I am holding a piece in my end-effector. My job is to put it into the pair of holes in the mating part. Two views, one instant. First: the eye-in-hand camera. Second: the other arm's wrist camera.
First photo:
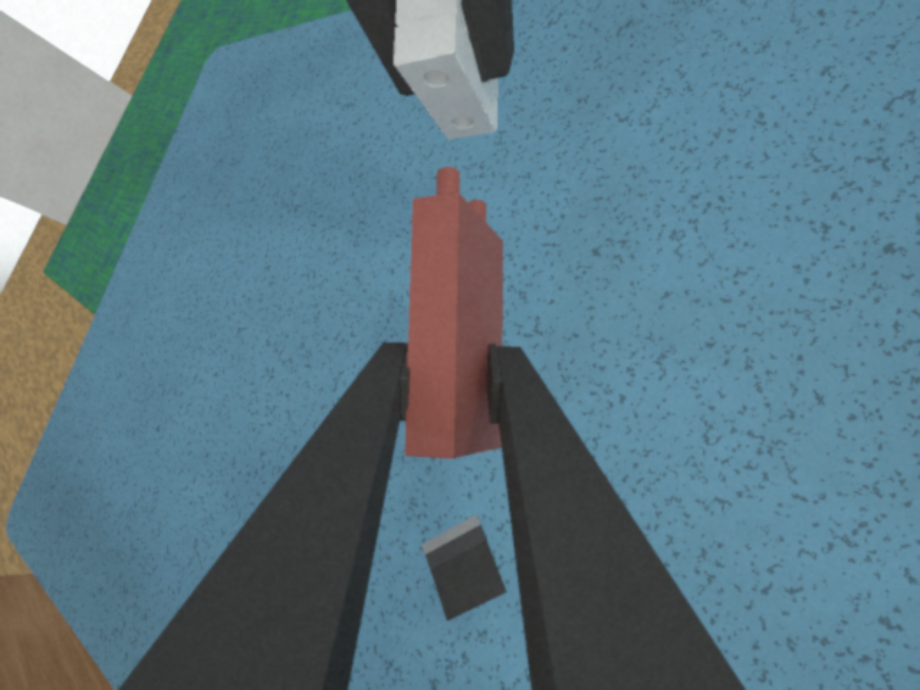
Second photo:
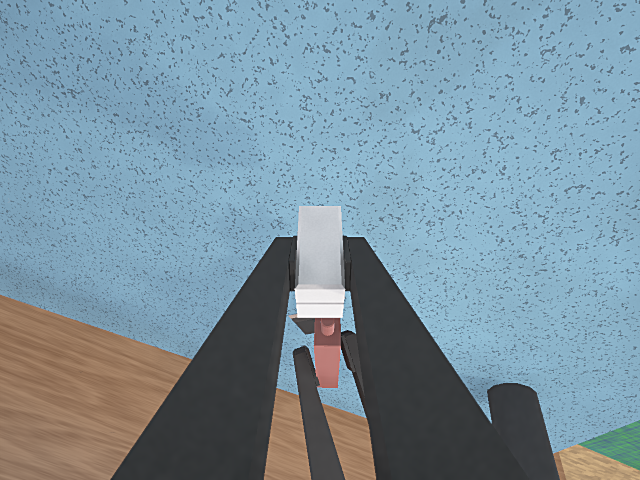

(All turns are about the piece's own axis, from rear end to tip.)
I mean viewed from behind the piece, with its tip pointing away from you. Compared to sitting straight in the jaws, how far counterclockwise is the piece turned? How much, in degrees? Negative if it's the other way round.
23
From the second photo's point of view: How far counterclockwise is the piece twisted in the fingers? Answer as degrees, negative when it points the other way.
-23
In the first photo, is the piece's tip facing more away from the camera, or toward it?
Away
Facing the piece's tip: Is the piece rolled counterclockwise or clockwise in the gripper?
Clockwise
